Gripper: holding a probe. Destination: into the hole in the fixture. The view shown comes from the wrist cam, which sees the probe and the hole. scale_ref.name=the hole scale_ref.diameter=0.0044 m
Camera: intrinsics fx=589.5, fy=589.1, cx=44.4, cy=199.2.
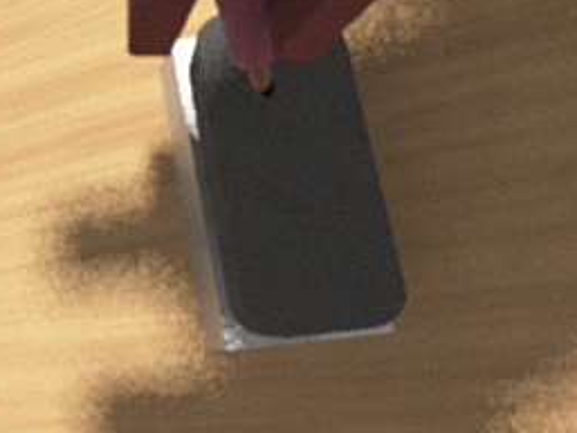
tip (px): (262, 90)
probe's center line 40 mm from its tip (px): (247, 15)
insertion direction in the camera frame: [0.12, 0.19, 0.97]
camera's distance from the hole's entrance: 15.6 cm
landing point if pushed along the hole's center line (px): (260, 93)
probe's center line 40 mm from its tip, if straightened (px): (317, 5)
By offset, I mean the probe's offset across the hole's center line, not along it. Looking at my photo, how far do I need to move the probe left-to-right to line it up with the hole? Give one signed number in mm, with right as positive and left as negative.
+1.8 mm
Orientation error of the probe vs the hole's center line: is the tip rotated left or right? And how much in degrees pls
right, 17 deg
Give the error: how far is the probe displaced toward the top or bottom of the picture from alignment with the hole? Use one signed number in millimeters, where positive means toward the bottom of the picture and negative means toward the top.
+1.5 mm
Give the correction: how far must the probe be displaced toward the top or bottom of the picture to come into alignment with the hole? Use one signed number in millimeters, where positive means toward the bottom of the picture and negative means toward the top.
-1.5 mm
